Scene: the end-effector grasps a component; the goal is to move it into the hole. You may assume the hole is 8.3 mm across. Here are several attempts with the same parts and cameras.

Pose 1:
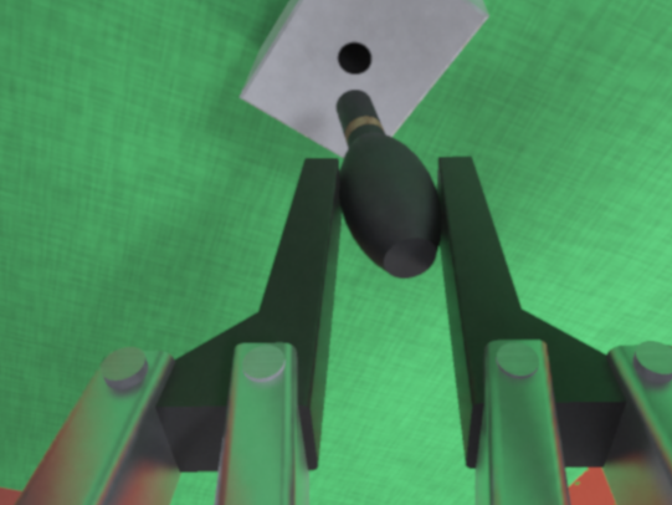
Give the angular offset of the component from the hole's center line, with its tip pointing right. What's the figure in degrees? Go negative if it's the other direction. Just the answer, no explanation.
-13
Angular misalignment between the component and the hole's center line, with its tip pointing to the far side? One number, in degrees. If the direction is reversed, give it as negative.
-1
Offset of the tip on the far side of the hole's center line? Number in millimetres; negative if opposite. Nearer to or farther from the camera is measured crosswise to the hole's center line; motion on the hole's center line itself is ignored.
3.7
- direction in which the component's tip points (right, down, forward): [-0.22, -0.60, 0.77]

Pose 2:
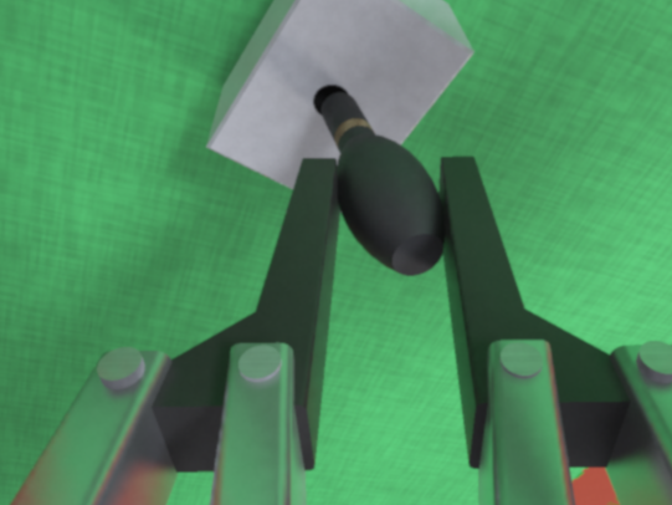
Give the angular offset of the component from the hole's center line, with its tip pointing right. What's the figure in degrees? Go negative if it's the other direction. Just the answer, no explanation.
-13
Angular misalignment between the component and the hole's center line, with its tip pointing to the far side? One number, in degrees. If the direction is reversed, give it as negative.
-1
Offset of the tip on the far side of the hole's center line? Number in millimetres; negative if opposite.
0.6
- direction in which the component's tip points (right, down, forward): [-0.31, -0.57, 0.76]

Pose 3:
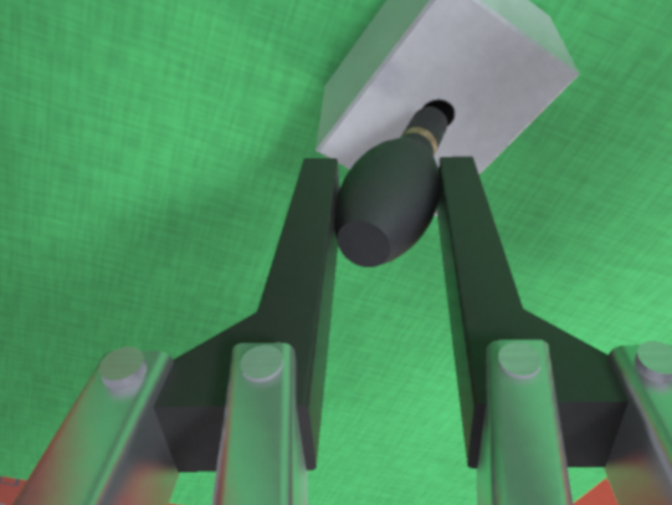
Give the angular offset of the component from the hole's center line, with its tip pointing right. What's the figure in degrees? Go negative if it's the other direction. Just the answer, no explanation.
14
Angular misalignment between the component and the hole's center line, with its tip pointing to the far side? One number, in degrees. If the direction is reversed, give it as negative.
12
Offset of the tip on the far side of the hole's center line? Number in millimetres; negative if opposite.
-1.9
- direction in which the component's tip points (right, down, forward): [0.26, -0.48, 0.84]

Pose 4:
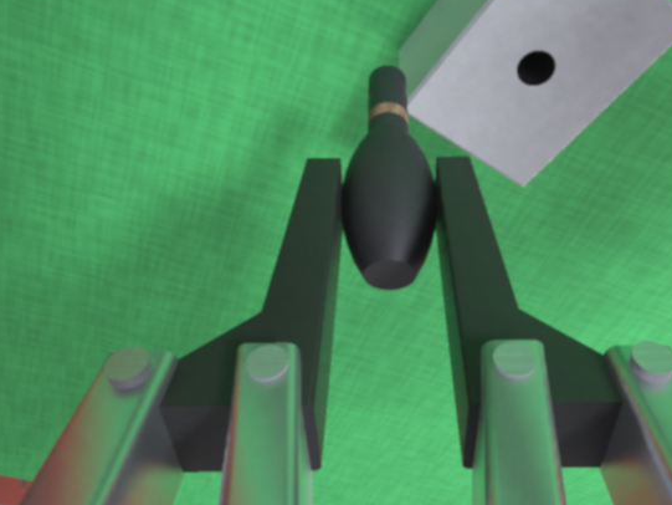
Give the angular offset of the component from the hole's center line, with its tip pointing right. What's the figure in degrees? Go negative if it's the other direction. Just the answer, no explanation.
2
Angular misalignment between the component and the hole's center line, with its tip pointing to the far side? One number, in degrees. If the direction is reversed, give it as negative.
-12
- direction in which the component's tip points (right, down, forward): [-0.01, -0.76, 0.65]

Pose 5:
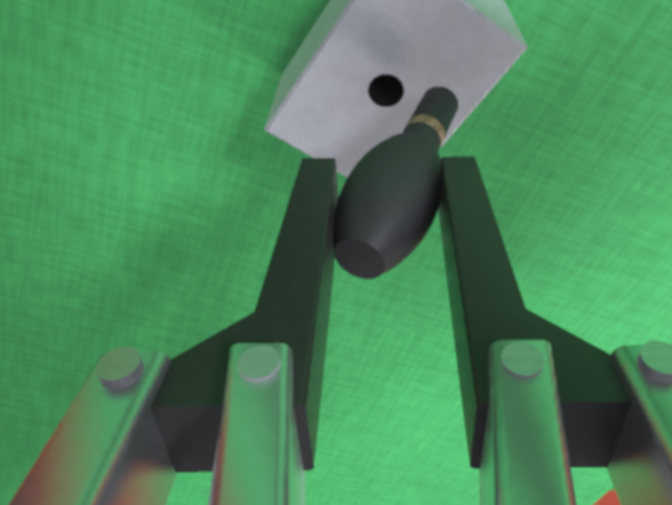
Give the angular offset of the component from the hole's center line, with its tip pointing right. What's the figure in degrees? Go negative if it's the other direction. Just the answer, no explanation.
19
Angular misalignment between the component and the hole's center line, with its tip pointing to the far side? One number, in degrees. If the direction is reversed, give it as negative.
-3
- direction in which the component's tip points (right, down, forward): [0.32, -0.61, 0.72]

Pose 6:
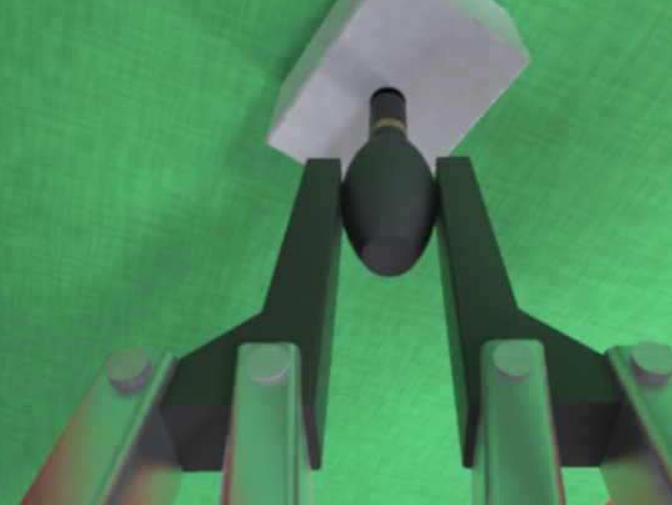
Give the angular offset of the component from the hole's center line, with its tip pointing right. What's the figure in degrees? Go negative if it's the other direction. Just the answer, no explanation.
0
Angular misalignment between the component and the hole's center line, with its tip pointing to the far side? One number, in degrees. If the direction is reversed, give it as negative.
0
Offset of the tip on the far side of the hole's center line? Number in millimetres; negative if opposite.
0.0
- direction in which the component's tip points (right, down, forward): [-0.01, -0.58, 0.81]

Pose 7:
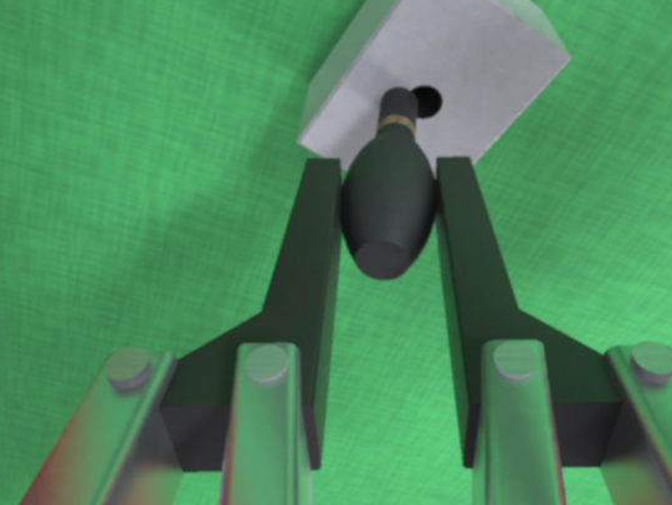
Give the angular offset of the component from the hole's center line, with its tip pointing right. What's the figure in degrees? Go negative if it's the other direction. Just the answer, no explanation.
4
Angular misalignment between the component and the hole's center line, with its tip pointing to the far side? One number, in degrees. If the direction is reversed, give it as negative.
-2
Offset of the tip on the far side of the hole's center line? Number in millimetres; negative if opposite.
-0.7
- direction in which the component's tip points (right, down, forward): [0.06, -0.62, 0.78]

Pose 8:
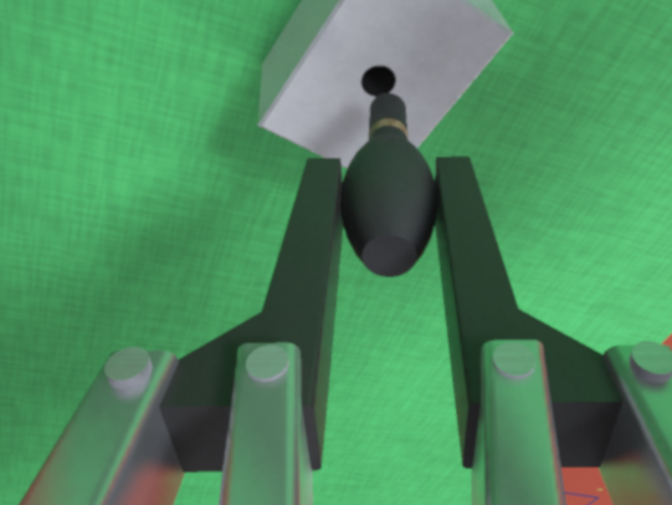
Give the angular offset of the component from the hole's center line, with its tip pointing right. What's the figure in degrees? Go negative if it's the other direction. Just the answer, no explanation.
6
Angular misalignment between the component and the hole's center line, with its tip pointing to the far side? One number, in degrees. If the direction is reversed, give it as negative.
5
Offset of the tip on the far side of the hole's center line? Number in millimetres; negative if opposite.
1.3
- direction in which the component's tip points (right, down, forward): [-0.01, -0.58, 0.81]
